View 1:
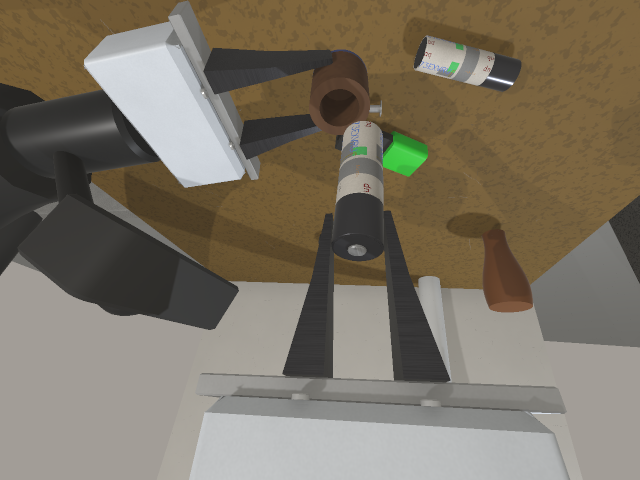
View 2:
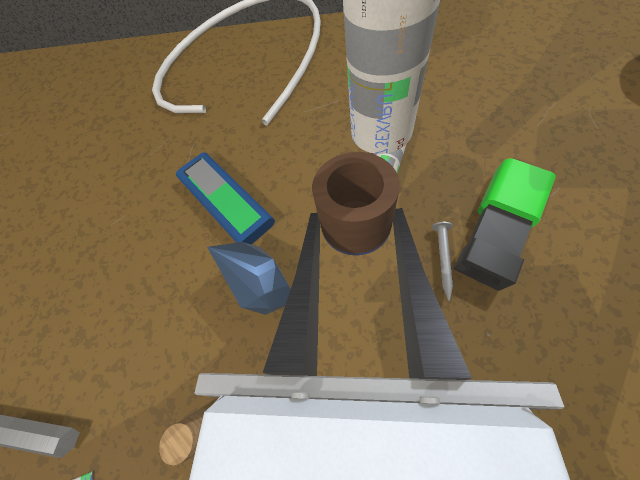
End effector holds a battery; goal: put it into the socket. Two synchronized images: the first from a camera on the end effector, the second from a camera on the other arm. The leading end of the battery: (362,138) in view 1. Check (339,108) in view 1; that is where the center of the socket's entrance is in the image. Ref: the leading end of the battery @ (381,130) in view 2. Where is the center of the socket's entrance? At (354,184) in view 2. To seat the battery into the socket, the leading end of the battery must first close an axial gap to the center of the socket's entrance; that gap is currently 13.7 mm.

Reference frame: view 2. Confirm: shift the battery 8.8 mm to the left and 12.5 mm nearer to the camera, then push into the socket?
No. Swing the battery's tail end 4° further from the camera, pivoting on its tip. Then make that move, and push it straight in.
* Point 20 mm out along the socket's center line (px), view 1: (338,132)
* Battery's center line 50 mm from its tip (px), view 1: (359,210)
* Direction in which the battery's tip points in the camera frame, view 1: [0.12, -0.83, 0.54]
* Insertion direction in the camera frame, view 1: [0.05, -0.84, 0.53]
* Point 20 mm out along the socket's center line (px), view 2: (354,143)
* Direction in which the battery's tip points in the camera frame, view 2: [0.15, 0.40, 0.91]
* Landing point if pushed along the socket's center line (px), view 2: (379,158)
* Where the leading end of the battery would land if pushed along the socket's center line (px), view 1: (361,122)
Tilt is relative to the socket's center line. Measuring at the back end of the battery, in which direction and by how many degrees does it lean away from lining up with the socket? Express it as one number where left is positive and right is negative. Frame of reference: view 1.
+4°
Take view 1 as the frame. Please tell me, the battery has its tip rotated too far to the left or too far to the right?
Too far to the right.
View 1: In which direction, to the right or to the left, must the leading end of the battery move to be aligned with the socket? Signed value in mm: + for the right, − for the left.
-12.2
